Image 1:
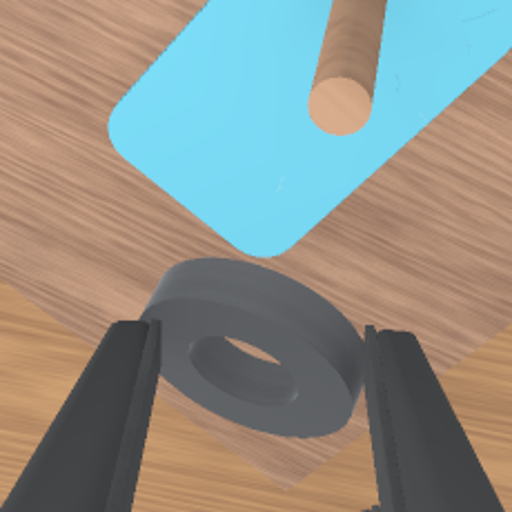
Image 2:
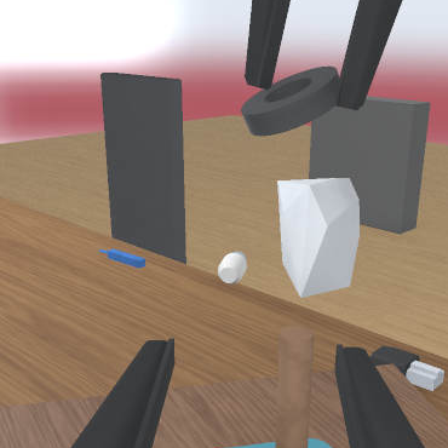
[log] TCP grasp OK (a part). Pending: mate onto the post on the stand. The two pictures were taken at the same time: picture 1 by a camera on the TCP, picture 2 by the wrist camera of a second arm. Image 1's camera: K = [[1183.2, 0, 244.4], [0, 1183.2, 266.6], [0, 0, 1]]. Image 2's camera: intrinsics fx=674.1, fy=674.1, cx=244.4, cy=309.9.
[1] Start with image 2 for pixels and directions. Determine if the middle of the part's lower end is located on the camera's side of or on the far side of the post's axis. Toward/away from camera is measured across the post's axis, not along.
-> Far side

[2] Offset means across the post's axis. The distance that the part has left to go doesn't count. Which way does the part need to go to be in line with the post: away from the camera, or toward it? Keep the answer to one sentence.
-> It needs to go toward the camera.

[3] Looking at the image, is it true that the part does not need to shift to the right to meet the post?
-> No

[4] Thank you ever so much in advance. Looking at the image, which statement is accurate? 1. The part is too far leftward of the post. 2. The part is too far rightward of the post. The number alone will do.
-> 1

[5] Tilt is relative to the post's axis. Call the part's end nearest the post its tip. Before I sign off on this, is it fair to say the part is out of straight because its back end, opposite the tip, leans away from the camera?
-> No

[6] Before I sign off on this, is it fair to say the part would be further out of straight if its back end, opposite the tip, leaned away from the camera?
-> No

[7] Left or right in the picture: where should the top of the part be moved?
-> Right

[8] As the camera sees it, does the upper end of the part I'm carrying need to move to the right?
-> Yes

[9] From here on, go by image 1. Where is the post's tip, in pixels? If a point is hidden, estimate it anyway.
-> (339,106)

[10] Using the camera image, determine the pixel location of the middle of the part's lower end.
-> (262,330)

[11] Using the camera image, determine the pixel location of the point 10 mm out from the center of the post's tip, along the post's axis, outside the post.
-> (334,133)

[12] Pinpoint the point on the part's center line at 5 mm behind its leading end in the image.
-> (247,362)

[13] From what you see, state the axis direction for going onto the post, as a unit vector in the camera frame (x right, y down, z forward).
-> [0.15, -0.54, 0.83]

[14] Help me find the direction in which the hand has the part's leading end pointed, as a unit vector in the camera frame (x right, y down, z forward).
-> [0.38, -0.76, 0.53]

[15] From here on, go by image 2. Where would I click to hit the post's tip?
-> (296,332)

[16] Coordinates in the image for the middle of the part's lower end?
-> (296,111)

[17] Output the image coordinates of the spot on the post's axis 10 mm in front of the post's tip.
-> (298,303)

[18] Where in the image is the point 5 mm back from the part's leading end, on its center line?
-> (290,95)

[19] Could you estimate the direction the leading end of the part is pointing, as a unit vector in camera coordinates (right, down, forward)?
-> [0.39, 0.78, 0.48]

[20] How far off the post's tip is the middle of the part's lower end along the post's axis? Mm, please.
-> 66.8 mm

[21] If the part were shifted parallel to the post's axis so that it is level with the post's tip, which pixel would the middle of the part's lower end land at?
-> (287,328)

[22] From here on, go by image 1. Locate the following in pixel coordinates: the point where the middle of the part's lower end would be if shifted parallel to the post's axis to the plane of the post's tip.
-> (316,100)

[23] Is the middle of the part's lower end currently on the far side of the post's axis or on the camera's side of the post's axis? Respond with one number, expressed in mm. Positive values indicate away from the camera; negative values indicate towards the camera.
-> -0.3

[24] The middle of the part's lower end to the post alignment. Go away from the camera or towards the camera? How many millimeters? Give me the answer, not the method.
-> Away, 0.3 mm
